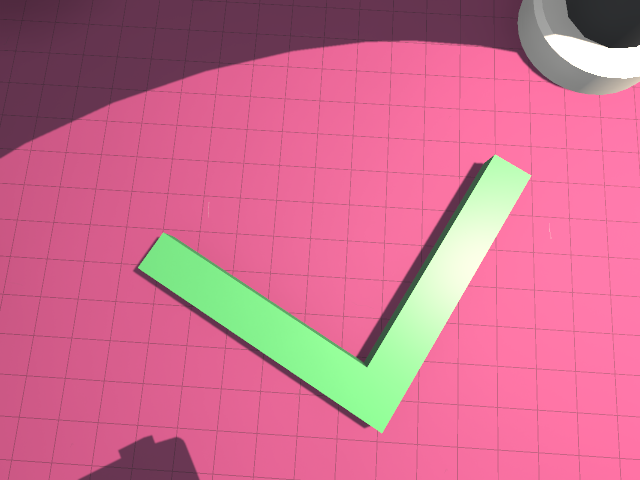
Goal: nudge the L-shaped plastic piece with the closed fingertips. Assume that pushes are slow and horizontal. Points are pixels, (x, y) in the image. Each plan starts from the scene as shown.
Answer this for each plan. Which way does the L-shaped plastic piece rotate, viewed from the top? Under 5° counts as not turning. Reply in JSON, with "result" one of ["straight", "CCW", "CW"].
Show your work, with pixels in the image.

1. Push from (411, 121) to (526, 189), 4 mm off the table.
Center of mass: (355, 299)
Looking along the push, its line passes 106 mm left of the center of mass.
Pushing on the left turns it clockwise.
Answer: {"result": "CW"}

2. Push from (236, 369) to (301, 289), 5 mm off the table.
Center of mass: (355, 299)
Looking along the push, its line passes 26 mm left of the center of mass.
Pushing on the left turns it clockwise.
Answer: {"result": "CW"}
